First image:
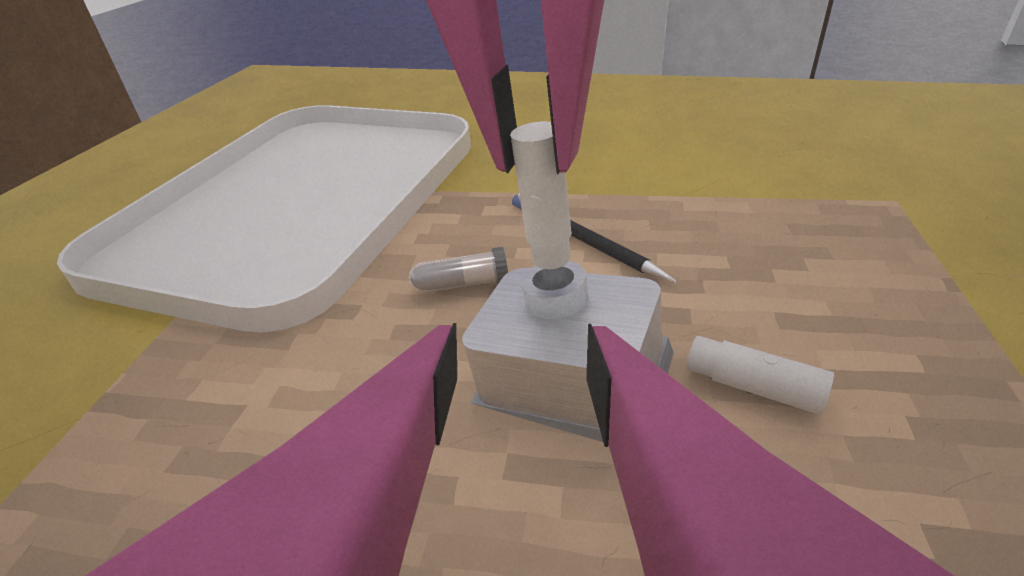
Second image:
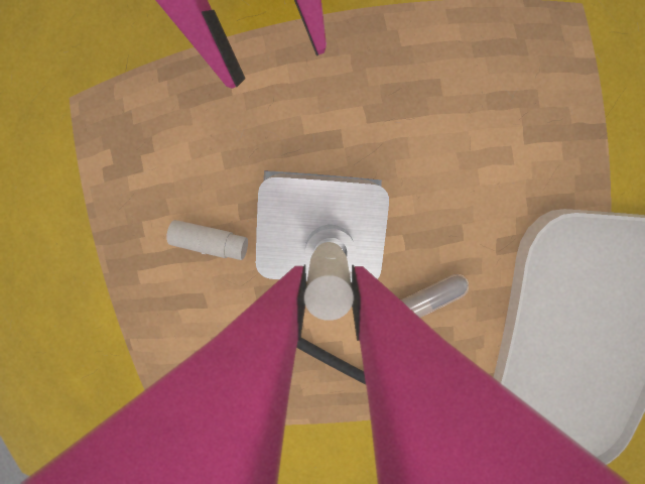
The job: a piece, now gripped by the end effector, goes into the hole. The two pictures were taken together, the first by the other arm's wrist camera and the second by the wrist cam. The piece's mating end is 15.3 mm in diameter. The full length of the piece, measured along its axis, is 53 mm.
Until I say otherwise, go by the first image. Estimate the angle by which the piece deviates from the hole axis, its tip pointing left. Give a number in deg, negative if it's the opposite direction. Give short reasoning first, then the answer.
Tip at (551, 258)
50 mm back along its center line: (536, 139)
If it were straight, that would be at (531, 139)
The difference has a component of 4.8 px right
At about 2.87 px/mm, that's 4.8 / 2.87 = 1.7 mm
Its back end leans asin(1.7 / 50) = 2° that way, so its tip points left
Answer: 2
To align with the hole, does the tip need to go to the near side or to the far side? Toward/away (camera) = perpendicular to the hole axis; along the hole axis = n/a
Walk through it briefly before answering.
The first image: tip at (551, 258), hole at (553, 278)
The second image: tip at (328, 256), hole at (330, 253)
Let g be the gap along the axis, d the offset away from the first image's camera, and s the offset to the right in the first image
s ≈ 0.7 mm
In the first image it looks 7.6 mm out along the axis: 0.83 g + 0.56 d = 7.6
In the second image it looks 1.2 mm out along the axis: 0.28 g + 0.94 d + 0.21 s = 1.2
Solving: g = 10.5 mm, d = -2.0 mm
Answer: Far side
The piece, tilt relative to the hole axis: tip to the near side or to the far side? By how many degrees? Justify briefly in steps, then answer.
If it were straight, the piece would be seen about 58° from end-on
It's seen about 57° from end-on
Its back end leans 58 - 57 = 1° to the near side, so its tip points to the far side
Answer: 1 degree to the far side
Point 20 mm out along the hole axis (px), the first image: (546, 236)
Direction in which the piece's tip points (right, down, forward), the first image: [0.14, 0.80, 0.58]
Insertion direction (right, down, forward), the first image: [0.18, 0.80, 0.57]
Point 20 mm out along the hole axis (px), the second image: (332, 265)
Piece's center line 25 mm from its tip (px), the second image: (328, 273)
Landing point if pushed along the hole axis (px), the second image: (328, 250)
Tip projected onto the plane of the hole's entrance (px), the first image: (555, 280)
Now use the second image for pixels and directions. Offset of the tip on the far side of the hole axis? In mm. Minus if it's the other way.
-1.9
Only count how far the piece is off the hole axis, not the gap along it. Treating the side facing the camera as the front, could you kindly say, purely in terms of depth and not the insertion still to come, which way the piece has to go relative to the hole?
Toward the back
